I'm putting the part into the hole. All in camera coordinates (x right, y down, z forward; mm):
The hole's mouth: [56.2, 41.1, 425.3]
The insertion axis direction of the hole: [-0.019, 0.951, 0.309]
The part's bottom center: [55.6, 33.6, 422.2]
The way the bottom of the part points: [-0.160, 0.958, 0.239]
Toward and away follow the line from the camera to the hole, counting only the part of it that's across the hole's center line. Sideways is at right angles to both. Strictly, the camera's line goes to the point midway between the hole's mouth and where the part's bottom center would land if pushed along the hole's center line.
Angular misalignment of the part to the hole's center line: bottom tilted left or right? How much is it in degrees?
Left, 7°

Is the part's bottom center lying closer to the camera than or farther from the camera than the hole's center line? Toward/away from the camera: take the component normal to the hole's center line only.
Closer

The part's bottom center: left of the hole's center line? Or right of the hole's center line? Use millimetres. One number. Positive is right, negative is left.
-0.7

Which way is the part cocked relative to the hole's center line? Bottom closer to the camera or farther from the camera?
Closer
